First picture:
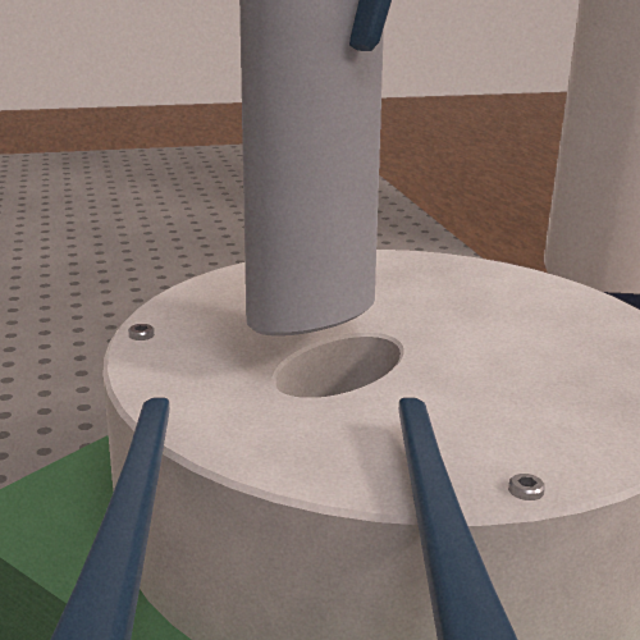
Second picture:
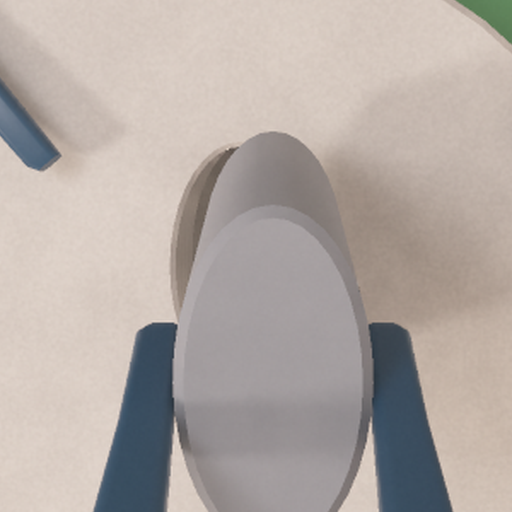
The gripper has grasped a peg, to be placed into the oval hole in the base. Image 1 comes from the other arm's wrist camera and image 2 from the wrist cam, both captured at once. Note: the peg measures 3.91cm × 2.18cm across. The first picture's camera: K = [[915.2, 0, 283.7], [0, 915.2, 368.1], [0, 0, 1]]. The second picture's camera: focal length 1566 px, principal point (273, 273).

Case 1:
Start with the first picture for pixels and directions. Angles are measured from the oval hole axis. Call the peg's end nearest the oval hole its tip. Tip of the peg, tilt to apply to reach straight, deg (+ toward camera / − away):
-5°

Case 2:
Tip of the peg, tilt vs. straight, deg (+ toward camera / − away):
5°

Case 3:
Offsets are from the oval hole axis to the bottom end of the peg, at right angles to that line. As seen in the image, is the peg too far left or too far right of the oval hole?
Too far left

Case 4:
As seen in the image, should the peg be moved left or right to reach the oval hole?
Right

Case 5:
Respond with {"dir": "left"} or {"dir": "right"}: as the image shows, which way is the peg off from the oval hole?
{"dir": "left"}

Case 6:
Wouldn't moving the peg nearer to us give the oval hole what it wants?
Yes

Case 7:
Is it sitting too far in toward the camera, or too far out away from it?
Too far out away from it

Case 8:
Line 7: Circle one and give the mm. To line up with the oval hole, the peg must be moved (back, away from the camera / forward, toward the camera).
Forward, toward the camera, 0.8 mm
